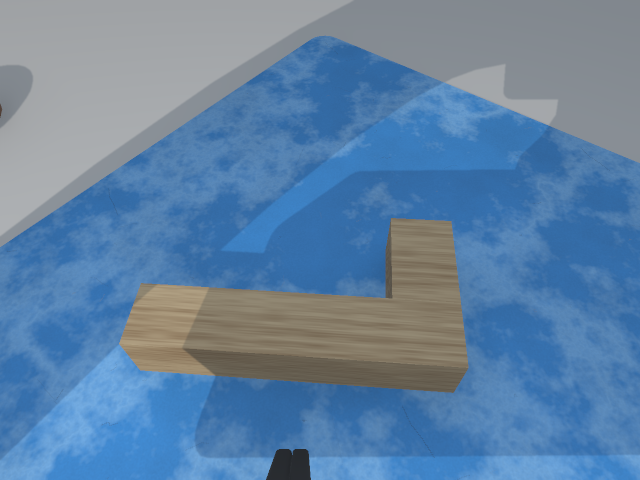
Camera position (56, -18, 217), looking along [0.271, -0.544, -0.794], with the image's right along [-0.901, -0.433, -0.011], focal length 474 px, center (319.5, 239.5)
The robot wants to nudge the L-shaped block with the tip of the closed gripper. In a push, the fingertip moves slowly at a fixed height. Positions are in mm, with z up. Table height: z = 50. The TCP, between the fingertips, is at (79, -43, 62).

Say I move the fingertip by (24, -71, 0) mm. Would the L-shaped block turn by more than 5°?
Yes

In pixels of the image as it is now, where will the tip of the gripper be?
(321, 265)

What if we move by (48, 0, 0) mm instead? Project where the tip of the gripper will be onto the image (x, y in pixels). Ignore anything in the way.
(163, 399)

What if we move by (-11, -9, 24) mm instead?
(340, 434)
